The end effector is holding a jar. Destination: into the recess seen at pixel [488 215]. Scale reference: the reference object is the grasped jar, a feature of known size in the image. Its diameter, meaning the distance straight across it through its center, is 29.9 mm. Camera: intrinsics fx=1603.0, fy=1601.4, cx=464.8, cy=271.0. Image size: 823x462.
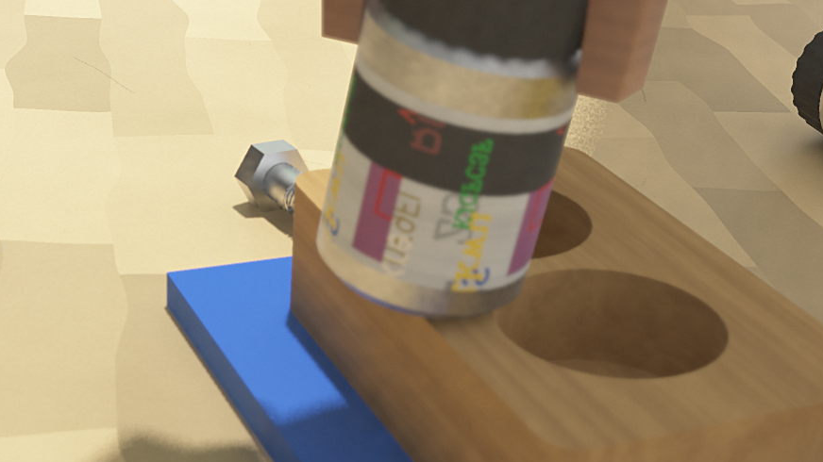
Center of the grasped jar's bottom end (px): (417, 269)
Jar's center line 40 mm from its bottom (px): (484, 7)
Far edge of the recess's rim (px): (490, 176)
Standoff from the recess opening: 2 mm
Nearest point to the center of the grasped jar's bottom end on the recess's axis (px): (489, 202)
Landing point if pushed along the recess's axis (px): (416, 283)
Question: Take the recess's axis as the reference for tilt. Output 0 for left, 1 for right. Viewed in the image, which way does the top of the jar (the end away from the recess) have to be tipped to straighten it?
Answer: 0
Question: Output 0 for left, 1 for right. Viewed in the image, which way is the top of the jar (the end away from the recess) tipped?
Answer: 1
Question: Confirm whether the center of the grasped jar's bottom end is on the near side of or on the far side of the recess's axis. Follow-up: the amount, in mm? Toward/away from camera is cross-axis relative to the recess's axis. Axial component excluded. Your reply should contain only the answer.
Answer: Near side, 27 mm
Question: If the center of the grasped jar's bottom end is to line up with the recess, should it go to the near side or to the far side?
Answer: Far side
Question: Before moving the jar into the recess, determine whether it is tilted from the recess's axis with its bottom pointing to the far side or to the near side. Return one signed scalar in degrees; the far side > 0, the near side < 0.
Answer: 3
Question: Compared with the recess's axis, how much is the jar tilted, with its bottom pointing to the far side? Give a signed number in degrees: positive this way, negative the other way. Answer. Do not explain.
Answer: 3
